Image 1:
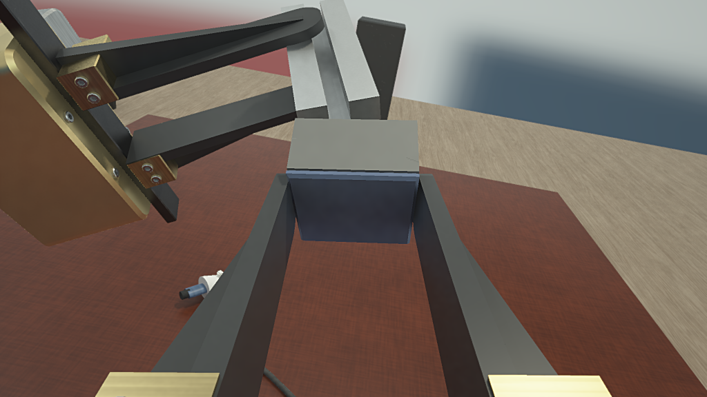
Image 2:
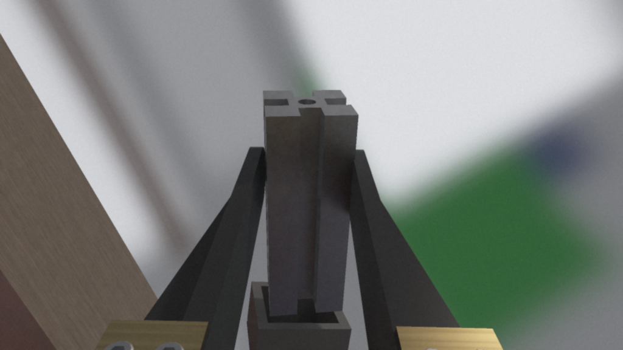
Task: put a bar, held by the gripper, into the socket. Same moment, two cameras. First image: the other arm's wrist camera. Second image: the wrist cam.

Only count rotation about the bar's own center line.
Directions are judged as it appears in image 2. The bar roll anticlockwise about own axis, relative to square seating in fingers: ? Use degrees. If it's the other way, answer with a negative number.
+7.7
